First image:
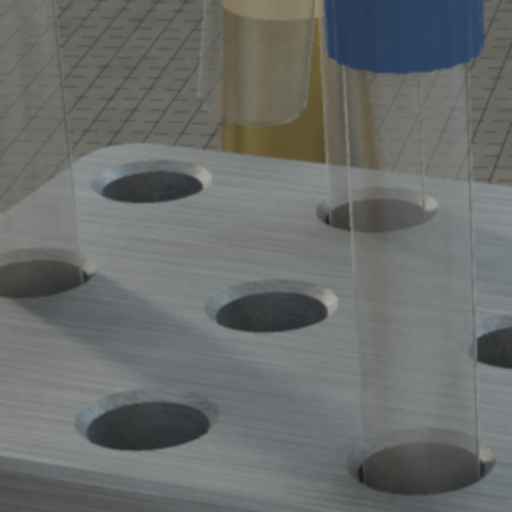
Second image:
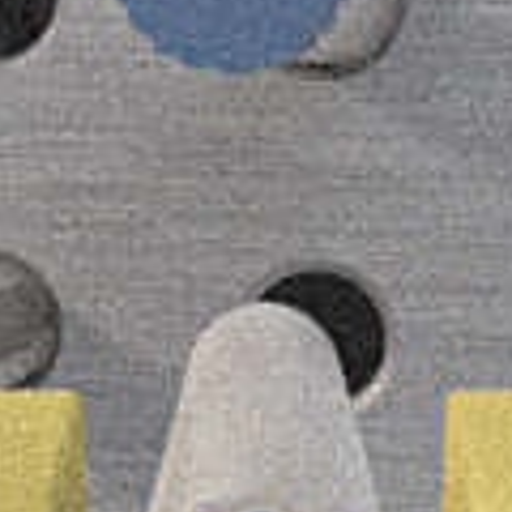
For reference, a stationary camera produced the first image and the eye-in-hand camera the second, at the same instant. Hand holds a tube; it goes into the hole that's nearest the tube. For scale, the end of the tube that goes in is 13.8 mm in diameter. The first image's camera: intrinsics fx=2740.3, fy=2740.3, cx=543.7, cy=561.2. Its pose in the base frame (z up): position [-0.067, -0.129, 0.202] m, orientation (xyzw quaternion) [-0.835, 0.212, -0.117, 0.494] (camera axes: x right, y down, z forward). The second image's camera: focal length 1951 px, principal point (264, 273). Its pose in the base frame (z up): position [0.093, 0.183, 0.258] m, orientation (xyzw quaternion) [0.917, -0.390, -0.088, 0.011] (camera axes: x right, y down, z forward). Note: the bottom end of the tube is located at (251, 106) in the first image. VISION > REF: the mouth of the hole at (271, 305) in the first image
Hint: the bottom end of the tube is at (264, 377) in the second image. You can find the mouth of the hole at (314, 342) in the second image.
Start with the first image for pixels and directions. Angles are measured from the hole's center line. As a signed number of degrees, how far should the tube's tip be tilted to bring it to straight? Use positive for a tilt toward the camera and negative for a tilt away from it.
+3.8°

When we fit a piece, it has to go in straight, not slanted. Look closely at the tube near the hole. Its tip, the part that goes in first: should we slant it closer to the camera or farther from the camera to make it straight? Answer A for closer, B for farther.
A

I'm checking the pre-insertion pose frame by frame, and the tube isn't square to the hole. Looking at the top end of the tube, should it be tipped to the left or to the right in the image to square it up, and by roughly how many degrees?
To the left, about 7.9°

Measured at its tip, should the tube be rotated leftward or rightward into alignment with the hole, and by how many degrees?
Rightward, 7.9°

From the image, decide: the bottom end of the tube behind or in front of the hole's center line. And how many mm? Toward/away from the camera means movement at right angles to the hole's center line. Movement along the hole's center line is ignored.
behind, 1 mm

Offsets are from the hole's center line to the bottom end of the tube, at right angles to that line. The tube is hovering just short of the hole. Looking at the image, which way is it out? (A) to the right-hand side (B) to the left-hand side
B

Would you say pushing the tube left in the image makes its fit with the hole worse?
Yes

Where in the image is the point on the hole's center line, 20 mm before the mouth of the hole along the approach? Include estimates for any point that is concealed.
(262, 162)

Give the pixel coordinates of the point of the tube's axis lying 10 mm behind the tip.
(257, 32)

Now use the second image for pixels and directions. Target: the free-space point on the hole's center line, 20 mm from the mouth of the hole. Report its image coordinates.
(287, 368)

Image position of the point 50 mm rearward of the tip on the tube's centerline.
(264, 487)

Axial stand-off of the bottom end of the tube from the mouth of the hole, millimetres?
27 mm

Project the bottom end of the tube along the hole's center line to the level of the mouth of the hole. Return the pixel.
(304, 340)

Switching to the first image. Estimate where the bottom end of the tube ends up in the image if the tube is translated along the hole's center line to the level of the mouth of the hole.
(264, 303)
